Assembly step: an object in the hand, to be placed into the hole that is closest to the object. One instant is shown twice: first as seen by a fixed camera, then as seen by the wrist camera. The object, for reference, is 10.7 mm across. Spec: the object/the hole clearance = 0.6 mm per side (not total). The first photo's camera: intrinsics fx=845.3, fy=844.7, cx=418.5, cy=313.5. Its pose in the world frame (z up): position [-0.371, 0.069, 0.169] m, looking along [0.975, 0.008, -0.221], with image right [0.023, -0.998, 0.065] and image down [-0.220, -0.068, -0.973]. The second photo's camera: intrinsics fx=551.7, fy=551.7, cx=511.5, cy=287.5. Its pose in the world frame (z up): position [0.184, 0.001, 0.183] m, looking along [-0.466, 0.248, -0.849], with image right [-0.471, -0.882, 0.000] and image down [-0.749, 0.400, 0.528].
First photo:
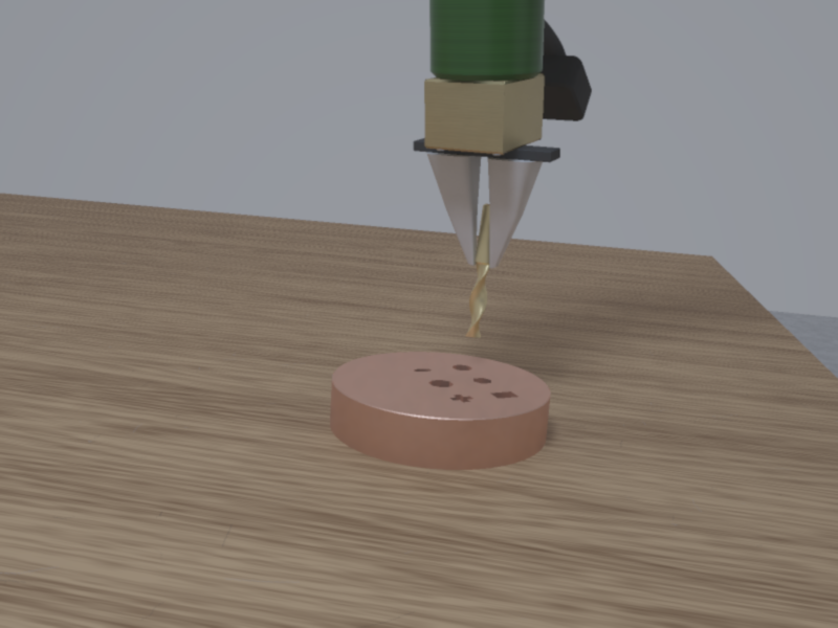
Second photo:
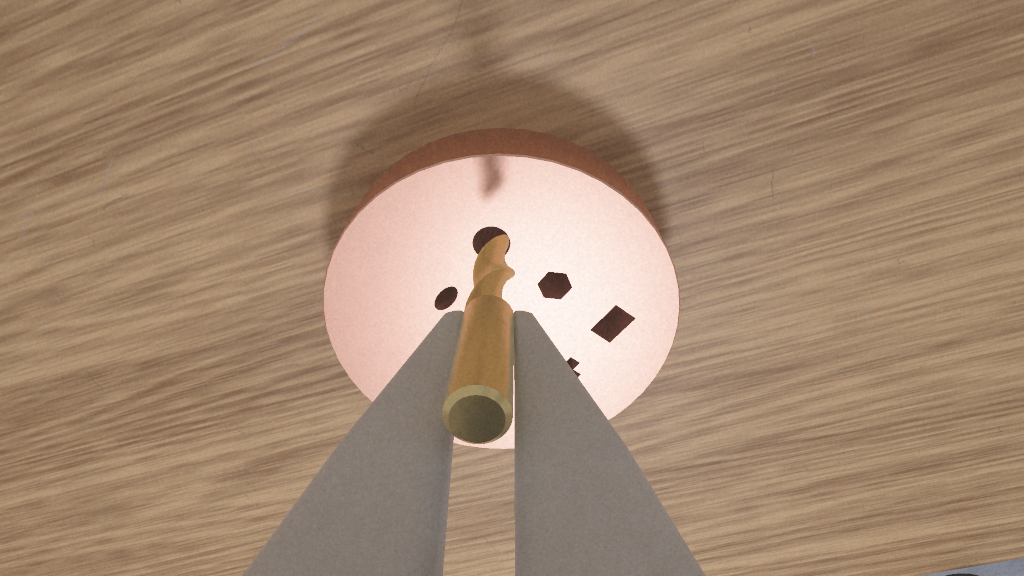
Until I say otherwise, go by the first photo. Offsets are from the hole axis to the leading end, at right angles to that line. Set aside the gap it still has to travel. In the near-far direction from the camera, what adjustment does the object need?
Move it nearer the camera.
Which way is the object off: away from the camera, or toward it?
away
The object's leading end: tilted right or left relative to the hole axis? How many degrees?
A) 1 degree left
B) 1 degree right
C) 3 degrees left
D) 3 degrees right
C
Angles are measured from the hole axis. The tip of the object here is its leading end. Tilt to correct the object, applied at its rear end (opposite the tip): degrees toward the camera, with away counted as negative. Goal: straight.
9°
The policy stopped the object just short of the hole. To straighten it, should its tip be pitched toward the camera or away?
Its tip should be pitched away from the camera.
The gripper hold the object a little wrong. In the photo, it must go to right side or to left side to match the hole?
Left side
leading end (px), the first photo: (473, 336)
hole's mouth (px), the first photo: (462, 367)
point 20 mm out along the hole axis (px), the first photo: (464, 335)
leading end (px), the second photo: (496, 250)
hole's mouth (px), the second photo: (491, 243)
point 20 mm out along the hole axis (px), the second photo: (489, 275)
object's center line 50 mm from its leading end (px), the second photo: (487, 329)
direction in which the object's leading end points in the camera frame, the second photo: [0.01, -0.38, 0.92]
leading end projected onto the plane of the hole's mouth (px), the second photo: (498, 222)
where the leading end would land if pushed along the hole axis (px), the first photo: (470, 365)
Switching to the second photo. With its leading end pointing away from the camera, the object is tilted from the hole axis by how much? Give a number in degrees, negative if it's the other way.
9
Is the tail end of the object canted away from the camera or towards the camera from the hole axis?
towards
